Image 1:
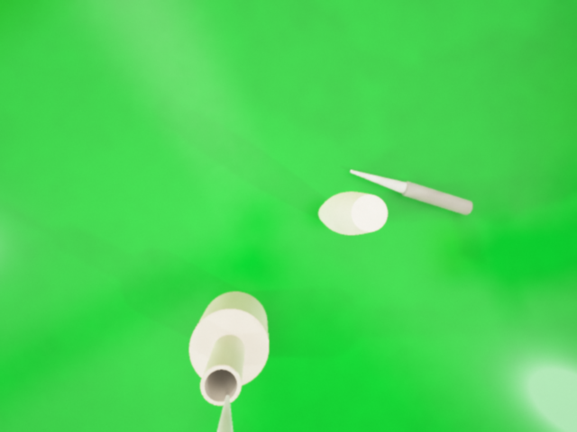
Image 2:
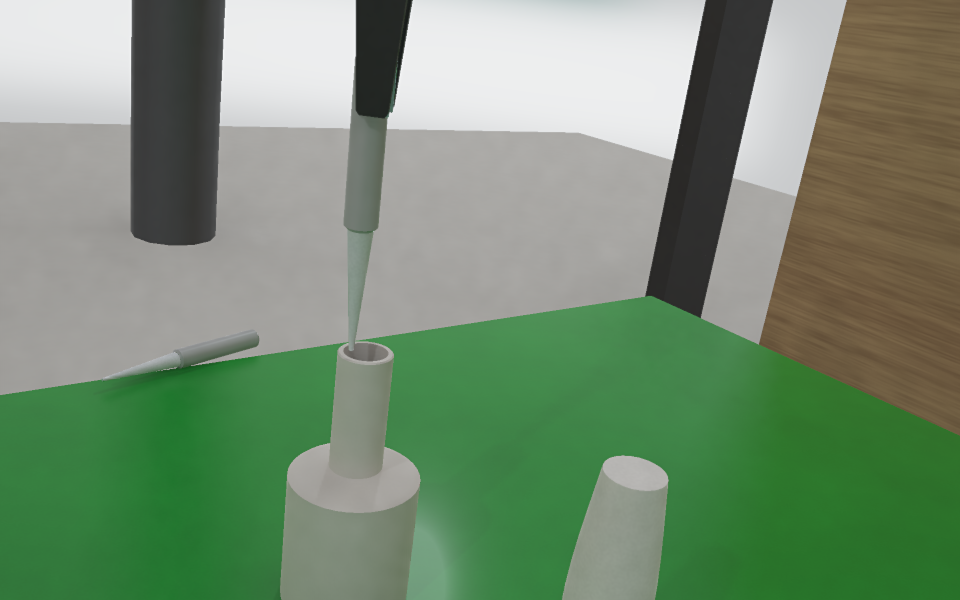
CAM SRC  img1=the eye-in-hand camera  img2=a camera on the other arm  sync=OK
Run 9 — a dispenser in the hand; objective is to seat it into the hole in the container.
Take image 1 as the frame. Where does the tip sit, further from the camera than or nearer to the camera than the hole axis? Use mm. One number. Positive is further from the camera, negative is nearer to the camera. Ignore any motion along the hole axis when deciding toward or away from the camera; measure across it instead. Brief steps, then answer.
Image 1: tip at [227, 396], hole at [220, 385]
Image 2: tip at [351, 349], hole at [366, 351]
Let g be the gap along the axis, d the offset away from image 1's camera, and s the offset to the right in image 1
s ≈ 3.4 mm
In image 1 it looks 3.5 mm out along the axis: 0.42 g + 0.91 d - 0.02 s = 3.5
In image 2 it looks 0.3 mm out along the axis: 0.92 g + 0.12 d - 0.38 s = 0.3
Solving: g = 1.3 mm, d = 3.3 mm
So: 3.3
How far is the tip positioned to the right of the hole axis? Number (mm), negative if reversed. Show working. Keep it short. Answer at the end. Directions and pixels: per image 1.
Tip at [227, 396], hole at [220, 385]
Gap along the axis ≈ 1.3 mm
Pushed straight in, it lands at [227, 395]
Its miss has a component of 8.6 px to the right
Scale that way ≈ 2.53 px/mm
Offset = 8.6 / 2.53 = 3.4 mm
So: 3.4
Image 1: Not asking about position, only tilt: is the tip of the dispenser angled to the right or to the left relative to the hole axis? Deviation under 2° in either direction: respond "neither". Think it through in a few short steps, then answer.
Tip at [227, 396]
20 mm back along its center line: [225, 425]
If it were straight, that would be at [222, 425]
The difference has a component of 3.1 px to the right
At about 2.95 px/mm, that's 3.1 / 2.95 = 1.1 mm
Its back end leans asin(1.1 / 20) = 3° that way, so its tip points to the left
So: Left
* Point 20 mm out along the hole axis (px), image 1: [214, 412]
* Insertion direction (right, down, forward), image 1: [-0.09, 0.02, 1.00]
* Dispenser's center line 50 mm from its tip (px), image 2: [364, 178]
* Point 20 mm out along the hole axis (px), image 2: [372, 286]
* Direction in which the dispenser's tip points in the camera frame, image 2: [-0.13, 0.92, 0.38]
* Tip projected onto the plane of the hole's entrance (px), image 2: [350, 353]
